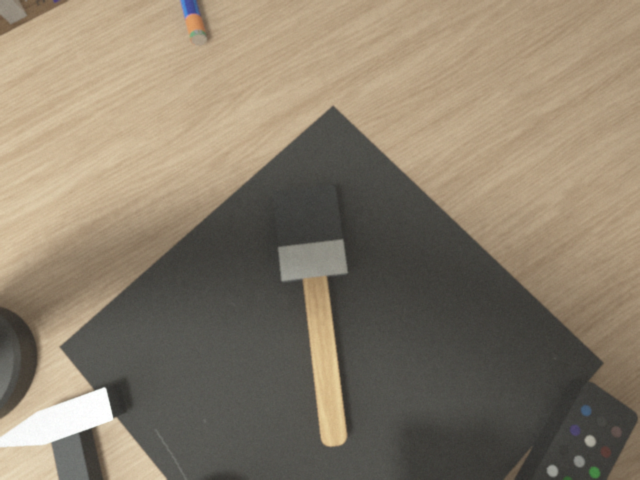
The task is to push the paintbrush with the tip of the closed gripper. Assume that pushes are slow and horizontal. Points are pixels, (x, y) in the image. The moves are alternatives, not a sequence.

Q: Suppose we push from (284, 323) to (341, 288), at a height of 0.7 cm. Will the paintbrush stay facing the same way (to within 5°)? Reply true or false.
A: false

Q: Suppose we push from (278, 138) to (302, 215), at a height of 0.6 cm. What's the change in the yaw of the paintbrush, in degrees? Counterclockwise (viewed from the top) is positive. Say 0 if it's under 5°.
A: 0

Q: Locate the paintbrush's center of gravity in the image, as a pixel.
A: (315, 281)

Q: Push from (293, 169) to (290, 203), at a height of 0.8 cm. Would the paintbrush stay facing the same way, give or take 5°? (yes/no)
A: yes
